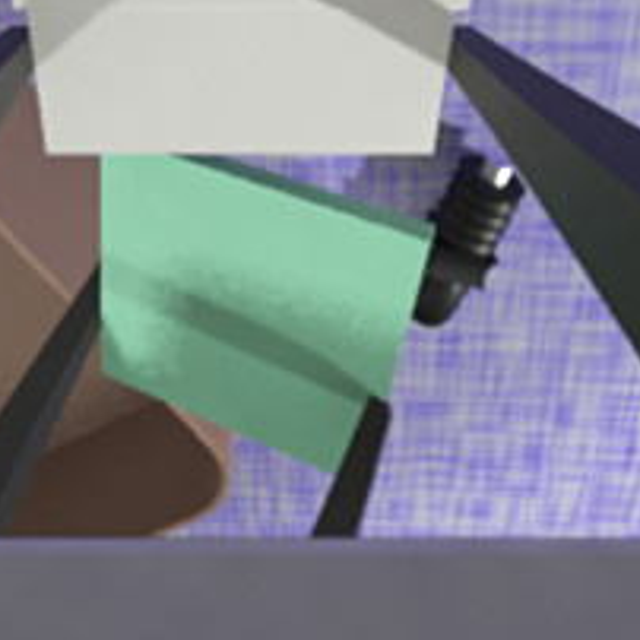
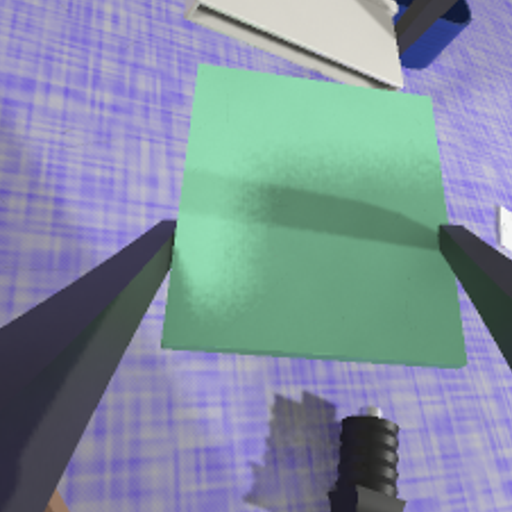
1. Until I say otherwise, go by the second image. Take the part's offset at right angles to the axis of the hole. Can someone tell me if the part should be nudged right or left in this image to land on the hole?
It should be nudged left.

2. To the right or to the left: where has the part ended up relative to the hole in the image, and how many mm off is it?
To the right, 3 mm

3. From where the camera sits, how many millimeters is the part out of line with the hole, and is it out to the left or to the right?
3 mm, to the right

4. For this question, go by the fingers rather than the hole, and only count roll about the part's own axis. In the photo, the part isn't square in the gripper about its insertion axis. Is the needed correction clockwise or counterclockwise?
Counterclockwise

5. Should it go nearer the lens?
Yes

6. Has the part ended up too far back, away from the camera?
Yes

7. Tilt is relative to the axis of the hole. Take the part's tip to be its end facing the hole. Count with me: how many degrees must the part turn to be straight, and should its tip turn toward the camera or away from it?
3 degrees, toward the camera.

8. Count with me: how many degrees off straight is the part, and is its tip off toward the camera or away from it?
3 degrees, away from the camera.

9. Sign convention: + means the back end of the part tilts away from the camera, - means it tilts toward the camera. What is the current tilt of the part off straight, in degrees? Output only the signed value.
-3

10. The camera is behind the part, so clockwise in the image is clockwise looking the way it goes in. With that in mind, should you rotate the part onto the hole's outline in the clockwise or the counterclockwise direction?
Rotate it in the clockwise direction.

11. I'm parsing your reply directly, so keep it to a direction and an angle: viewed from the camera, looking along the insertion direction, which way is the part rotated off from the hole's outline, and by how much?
counterclockwise 22°

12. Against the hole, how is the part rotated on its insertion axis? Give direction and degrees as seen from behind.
Anticlockwise 22°

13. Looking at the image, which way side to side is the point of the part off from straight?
Right
